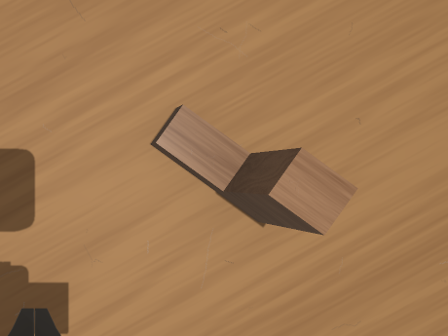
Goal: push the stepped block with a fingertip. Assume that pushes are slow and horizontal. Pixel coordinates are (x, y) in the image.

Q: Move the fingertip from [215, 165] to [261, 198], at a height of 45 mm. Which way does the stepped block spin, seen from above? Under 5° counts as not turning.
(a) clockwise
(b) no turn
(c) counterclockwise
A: c
